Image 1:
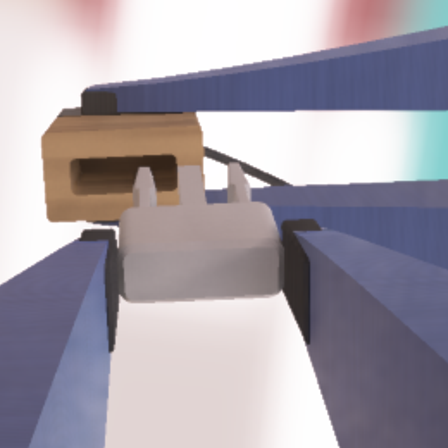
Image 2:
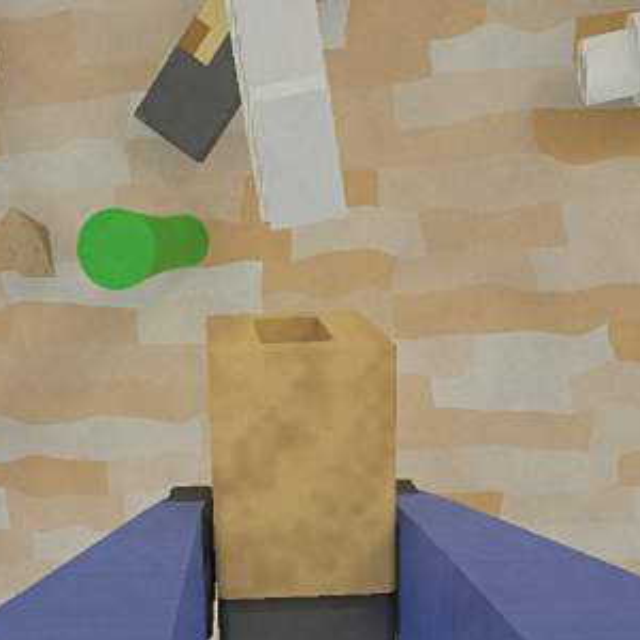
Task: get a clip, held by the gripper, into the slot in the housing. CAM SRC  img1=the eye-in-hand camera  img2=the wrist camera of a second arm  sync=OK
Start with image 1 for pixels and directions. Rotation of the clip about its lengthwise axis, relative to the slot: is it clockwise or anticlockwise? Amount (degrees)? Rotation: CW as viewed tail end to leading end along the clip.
0°
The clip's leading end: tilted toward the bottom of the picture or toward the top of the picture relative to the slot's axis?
up
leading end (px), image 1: [189, 181]
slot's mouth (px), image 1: [123, 175]
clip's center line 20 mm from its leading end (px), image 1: [194, 220]
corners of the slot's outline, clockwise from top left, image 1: [68, 159], [176, 153], [178, 190], [71, 195]
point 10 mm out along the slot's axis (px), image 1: [122, 184]
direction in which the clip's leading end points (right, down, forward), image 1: [0.01, -0.39, 0.92]
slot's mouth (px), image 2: [290, 329]
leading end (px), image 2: [301, 219]
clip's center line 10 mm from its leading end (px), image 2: [284, 111]
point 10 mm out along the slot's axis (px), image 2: [288, 235]
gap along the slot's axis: 12 mm
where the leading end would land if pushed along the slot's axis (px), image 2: [303, 344]
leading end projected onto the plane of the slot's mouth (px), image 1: [187, 170]
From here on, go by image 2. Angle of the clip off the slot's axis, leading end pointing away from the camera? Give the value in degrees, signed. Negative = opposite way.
1
